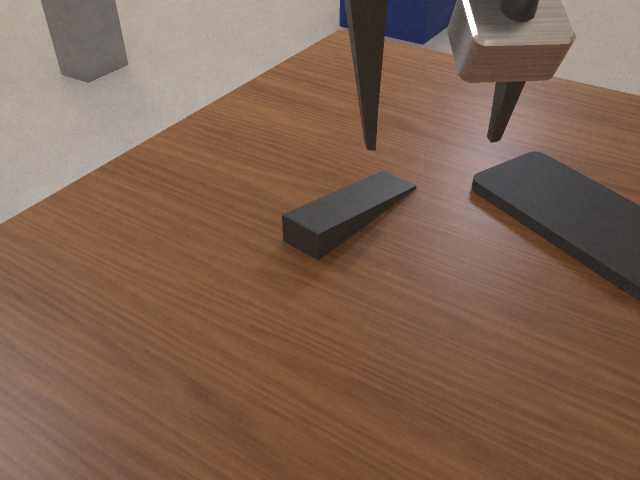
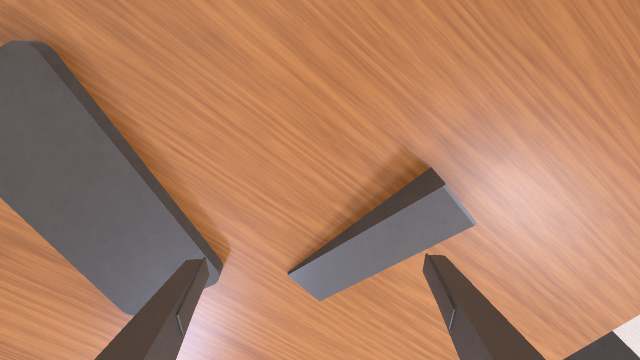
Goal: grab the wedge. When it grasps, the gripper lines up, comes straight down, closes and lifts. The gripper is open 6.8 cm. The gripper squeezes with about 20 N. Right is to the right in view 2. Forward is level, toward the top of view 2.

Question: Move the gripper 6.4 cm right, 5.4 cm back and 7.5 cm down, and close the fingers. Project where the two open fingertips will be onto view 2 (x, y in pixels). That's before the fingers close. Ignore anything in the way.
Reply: (365, 250) and (476, 248)

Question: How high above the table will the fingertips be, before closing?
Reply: 1.0 cm

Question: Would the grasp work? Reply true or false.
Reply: false
